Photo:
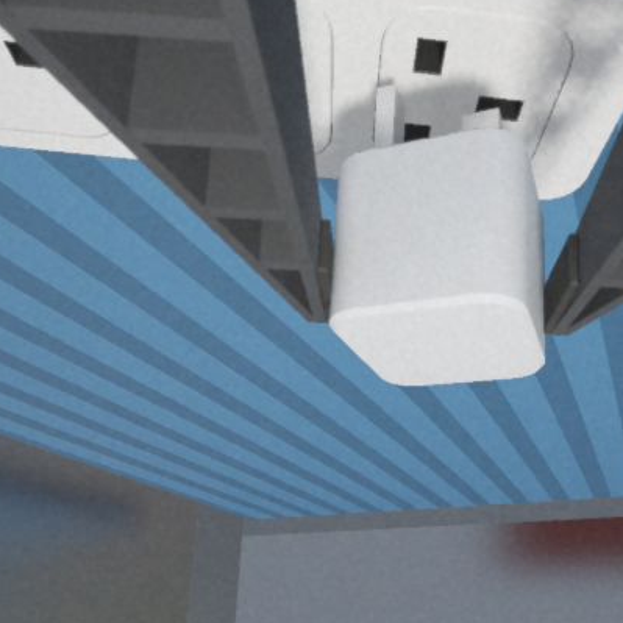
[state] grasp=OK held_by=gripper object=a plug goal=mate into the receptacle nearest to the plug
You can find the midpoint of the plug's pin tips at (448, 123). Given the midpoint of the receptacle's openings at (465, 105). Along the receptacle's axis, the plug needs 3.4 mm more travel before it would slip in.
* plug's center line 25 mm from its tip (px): (446, 226)
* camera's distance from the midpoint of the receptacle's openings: 17.1 cm
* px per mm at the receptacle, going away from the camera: 3.6
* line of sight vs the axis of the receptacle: 46.4 degrees
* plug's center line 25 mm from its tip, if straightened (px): (448, 222)
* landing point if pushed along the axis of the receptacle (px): (449, 110)

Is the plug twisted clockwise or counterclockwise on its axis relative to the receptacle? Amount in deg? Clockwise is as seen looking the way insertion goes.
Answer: 25.0 degrees counterclockwise

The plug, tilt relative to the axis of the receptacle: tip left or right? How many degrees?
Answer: 1.1 degrees right

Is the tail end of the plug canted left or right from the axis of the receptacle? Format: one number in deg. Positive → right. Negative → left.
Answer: -1.1

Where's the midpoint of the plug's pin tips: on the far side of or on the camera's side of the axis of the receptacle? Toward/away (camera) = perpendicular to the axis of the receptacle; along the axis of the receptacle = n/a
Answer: far side

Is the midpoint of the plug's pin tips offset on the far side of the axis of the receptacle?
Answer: yes

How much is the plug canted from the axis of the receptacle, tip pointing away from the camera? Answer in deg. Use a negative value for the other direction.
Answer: -3.0

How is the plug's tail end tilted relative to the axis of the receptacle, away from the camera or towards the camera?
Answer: away
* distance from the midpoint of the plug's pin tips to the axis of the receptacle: 4 mm
